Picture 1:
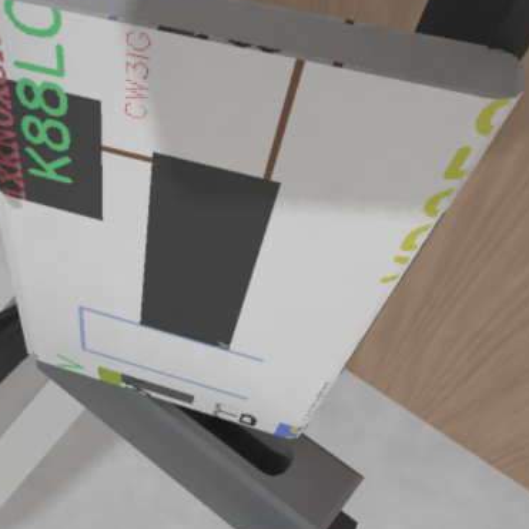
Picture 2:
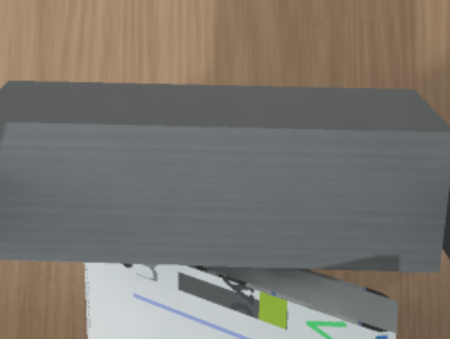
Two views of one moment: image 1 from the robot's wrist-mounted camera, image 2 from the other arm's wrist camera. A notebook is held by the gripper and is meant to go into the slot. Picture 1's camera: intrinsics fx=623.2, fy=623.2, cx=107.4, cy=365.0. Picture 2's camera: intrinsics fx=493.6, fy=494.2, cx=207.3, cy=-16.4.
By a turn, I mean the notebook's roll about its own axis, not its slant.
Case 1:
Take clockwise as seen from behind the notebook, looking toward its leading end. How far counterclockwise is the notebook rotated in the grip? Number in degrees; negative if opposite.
-19.8
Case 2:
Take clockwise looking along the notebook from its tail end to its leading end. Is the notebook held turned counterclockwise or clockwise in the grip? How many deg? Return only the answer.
19.8° clockwise
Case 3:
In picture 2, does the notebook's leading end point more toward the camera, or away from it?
toward
